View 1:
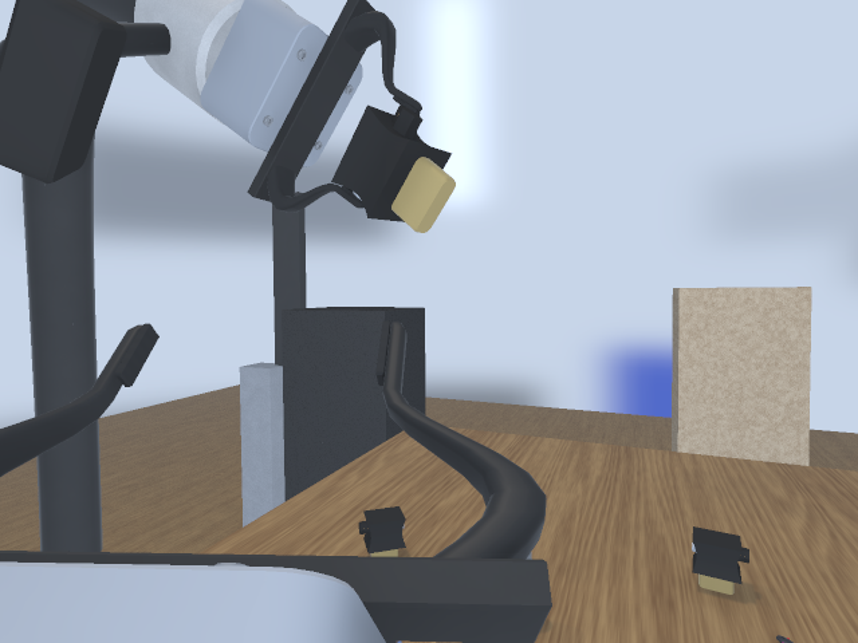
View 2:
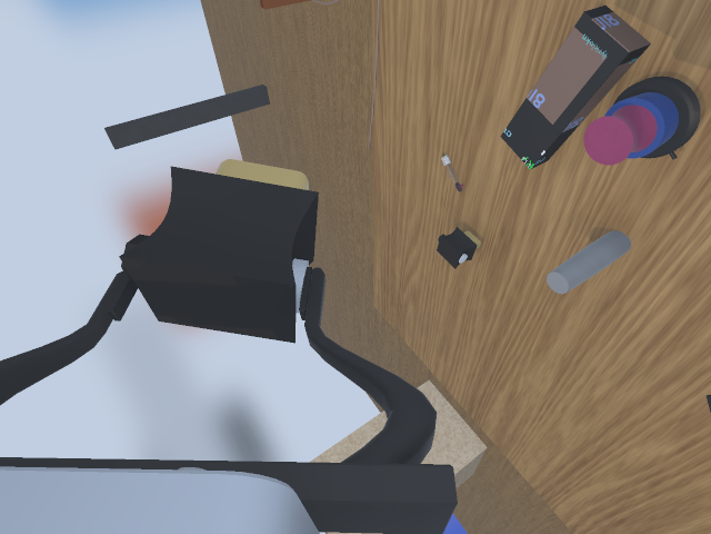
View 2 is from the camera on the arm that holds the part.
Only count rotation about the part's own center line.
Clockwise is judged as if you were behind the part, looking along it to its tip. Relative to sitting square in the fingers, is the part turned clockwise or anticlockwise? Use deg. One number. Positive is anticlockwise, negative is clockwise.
-10.7
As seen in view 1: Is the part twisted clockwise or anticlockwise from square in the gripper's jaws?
Anticlockwise
